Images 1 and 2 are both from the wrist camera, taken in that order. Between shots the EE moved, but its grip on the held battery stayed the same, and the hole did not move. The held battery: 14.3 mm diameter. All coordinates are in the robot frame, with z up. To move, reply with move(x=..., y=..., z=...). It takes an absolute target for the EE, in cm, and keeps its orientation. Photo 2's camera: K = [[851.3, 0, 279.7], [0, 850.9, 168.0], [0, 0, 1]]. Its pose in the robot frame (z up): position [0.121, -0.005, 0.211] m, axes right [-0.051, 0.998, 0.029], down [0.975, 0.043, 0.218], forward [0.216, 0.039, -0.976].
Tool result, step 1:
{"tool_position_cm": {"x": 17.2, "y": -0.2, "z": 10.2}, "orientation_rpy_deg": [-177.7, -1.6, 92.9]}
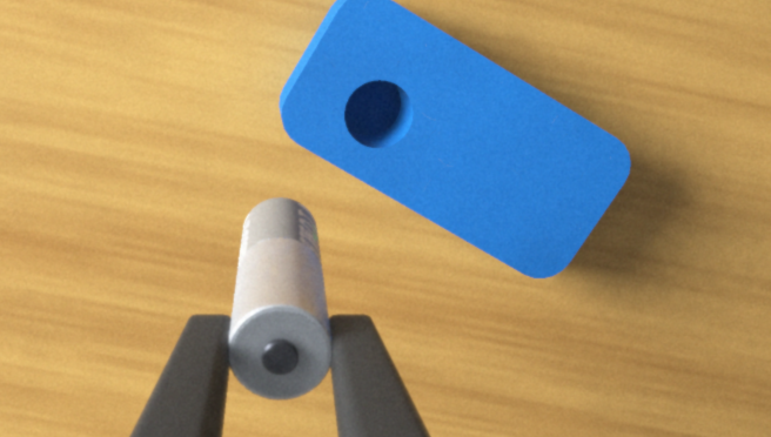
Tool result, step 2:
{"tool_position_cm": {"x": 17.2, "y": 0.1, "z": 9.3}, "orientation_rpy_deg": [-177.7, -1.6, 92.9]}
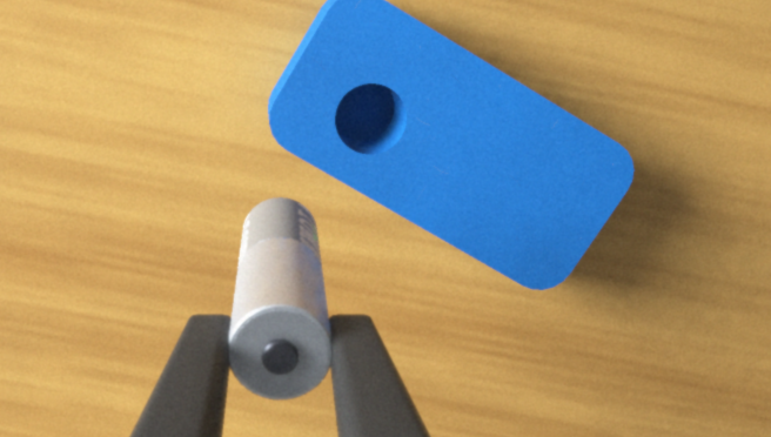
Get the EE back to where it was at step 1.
move(x=17.2, y=-0.2, z=10.2)

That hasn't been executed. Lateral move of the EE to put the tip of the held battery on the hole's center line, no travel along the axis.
move(x=15.5, y=2.2, z=9.3)
